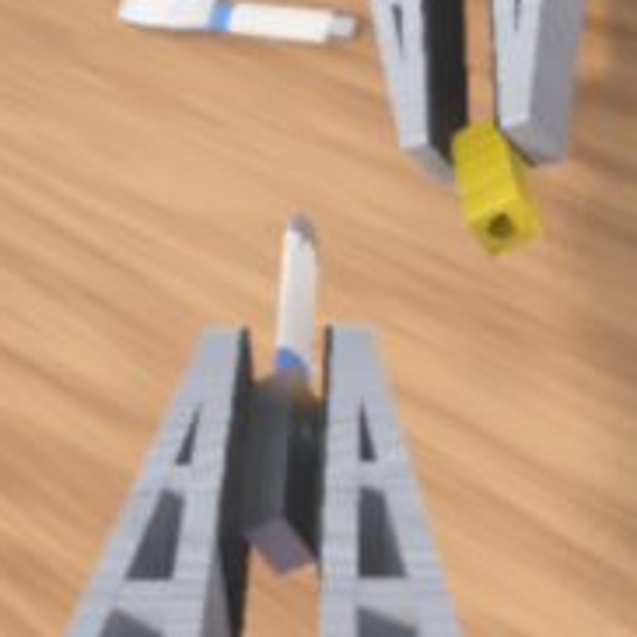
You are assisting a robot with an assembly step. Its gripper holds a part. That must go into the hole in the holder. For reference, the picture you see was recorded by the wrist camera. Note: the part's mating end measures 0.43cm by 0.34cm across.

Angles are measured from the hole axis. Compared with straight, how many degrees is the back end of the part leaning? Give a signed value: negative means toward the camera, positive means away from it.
-2°
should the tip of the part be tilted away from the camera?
no
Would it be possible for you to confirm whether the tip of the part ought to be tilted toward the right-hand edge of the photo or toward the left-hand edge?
It ought to be tilted toward the left-hand edge.
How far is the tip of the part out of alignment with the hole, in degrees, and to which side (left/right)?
3 degrees, right
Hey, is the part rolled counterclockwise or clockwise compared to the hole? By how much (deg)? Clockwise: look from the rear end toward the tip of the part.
Unclear from this view: somewhere between 19° clockwise and 15° counterclockwise. I'd look again from closer, or from another side.
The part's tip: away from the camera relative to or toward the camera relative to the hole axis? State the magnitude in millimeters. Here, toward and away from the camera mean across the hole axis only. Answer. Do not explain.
toward, 18.0 mm
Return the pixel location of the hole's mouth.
[503, 228]
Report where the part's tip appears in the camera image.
[303, 224]
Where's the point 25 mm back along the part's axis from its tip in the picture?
[295, 338]
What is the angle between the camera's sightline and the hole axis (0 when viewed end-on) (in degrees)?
36°
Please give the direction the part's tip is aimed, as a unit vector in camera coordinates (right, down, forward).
[0.09, -0.65, 0.76]
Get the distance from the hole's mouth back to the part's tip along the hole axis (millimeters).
17.8 mm
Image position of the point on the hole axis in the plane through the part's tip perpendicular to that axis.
[519, 302]
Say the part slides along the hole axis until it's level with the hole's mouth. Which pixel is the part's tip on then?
[300, 152]
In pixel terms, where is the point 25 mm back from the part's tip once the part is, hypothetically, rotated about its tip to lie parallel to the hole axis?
[306, 343]
